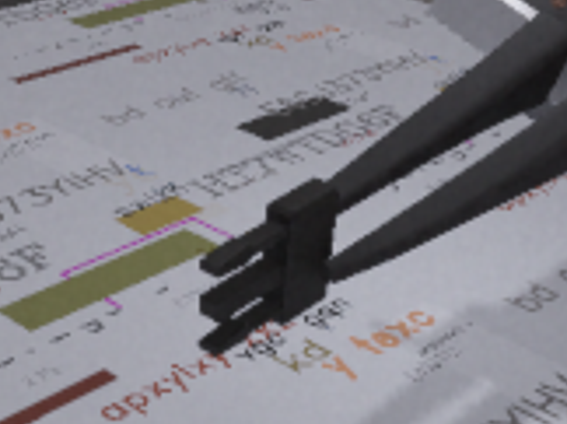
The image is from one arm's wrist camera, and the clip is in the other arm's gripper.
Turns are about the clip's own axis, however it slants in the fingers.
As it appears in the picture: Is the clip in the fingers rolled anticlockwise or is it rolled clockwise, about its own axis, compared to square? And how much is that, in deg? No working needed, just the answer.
15 deg anticlockwise
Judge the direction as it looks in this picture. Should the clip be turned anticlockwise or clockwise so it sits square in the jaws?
clockwise
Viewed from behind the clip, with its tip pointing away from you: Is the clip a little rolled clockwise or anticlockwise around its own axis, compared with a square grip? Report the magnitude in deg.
15 deg clockwise
